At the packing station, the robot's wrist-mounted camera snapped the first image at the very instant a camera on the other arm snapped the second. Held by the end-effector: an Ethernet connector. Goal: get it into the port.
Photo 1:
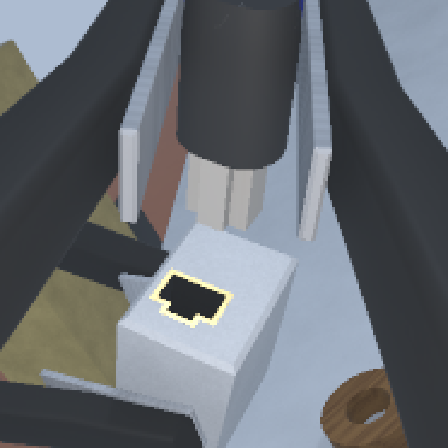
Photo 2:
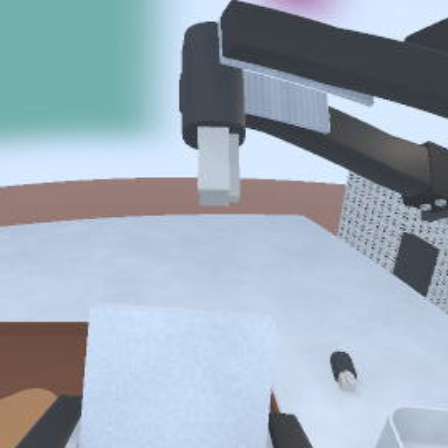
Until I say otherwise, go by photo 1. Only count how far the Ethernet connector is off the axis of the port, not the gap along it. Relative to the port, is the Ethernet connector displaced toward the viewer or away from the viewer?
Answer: Toward the viewer
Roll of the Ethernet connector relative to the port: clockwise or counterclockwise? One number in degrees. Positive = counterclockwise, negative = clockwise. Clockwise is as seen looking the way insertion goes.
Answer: -3
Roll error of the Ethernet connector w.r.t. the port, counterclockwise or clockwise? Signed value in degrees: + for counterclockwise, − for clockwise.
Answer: -3
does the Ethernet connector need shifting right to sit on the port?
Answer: no
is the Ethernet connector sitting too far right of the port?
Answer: yes
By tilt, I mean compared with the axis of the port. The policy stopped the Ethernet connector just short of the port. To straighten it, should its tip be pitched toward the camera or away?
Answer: Its tip should be pitched away from the camera.
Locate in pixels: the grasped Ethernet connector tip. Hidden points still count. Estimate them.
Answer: [223, 210]
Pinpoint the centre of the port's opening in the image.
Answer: [192, 296]
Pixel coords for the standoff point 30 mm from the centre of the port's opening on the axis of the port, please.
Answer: [206, 189]
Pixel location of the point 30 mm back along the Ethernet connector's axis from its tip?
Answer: [238, 62]
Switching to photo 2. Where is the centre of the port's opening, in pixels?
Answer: [205, 316]
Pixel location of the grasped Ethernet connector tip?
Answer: [214, 198]
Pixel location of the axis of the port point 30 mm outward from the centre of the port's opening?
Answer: [212, 179]
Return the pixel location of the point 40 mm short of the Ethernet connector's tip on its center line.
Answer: [211, 49]
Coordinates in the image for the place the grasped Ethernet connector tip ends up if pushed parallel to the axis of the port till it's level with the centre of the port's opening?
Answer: [207, 319]
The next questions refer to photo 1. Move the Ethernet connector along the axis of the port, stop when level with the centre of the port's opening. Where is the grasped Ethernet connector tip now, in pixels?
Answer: [208, 305]
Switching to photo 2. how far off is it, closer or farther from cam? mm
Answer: farther, 3.9 mm
